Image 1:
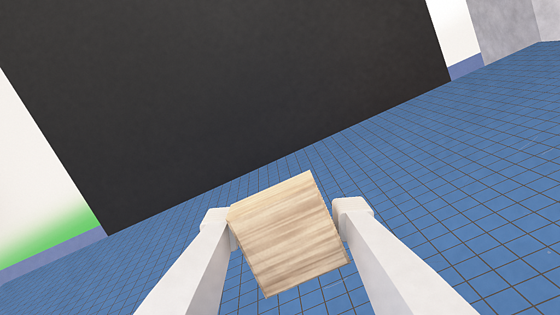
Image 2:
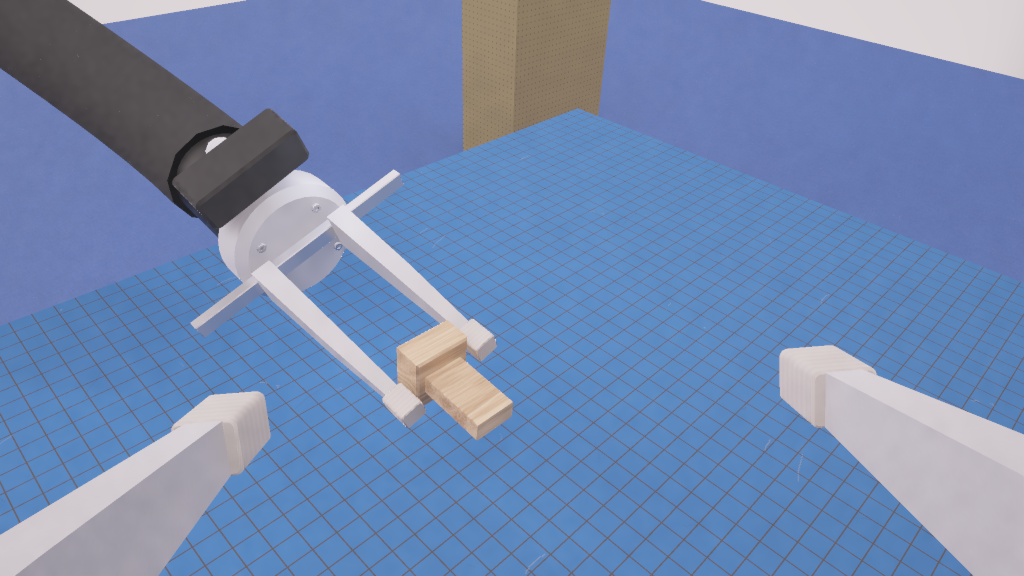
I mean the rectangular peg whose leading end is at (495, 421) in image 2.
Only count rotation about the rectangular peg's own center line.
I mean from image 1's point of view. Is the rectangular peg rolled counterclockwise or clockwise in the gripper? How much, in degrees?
counterclockwise, 20°
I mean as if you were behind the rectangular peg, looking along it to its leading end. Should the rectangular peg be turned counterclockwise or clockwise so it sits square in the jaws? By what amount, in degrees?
clockwise, 20°
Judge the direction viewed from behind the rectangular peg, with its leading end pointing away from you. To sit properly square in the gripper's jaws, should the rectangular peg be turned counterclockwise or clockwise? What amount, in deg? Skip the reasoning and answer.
clockwise, 20°
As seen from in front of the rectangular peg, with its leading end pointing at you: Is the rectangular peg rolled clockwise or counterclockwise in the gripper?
clockwise
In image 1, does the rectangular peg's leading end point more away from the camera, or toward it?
away
